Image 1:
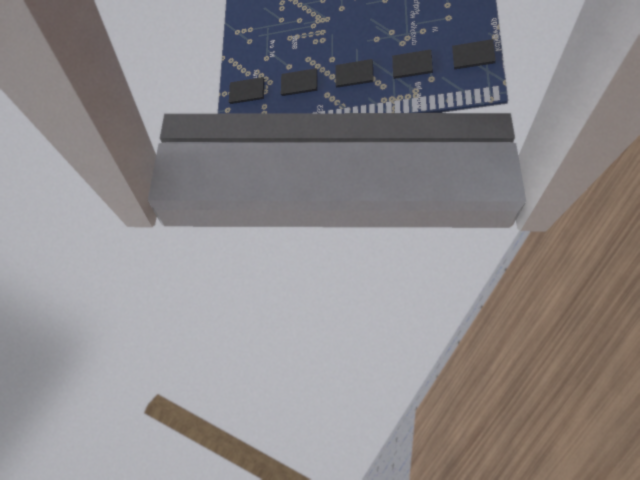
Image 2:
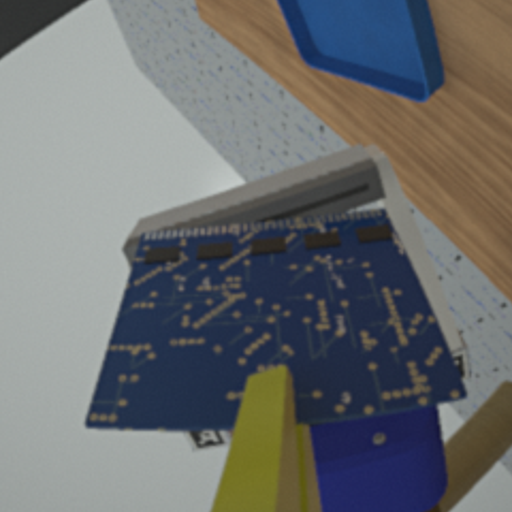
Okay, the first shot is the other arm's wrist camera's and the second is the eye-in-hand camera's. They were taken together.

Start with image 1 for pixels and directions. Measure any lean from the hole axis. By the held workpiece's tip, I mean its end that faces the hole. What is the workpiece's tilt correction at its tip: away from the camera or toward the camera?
The tip needs 9° toward the camera.
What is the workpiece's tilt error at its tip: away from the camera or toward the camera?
The tip is off by 9° away from the camera.
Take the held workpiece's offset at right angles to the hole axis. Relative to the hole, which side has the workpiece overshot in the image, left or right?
Right
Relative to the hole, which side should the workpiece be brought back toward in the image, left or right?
Left
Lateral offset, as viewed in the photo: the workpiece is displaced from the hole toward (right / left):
Right
